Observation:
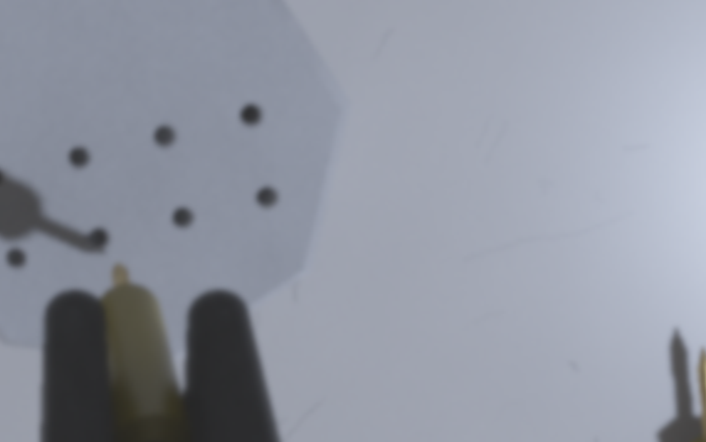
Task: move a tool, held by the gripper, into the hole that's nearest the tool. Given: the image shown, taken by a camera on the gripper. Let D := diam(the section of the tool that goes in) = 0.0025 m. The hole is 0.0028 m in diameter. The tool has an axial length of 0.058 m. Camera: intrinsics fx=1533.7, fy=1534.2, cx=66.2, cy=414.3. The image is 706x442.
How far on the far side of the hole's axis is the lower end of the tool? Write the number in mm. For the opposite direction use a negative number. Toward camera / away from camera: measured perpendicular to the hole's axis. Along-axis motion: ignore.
3.3
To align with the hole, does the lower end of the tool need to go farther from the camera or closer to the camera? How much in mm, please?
closer, 3.3 mm
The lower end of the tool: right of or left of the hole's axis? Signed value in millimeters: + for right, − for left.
2.1
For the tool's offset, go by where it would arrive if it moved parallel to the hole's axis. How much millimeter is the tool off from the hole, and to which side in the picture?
2.1 mm to the right
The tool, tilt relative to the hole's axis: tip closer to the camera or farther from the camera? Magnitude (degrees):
0°
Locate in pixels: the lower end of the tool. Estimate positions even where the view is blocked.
(117, 263)
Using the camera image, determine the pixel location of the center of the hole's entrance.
(97, 238)
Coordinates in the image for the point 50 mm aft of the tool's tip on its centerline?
(148, 425)
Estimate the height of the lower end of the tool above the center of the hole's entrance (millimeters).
2.3 mm
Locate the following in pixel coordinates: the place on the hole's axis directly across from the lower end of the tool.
(98, 243)
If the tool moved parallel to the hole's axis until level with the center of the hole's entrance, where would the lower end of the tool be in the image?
(116, 257)
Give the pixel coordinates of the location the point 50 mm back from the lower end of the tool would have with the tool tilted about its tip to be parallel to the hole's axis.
(148, 425)
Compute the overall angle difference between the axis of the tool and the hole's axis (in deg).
0°
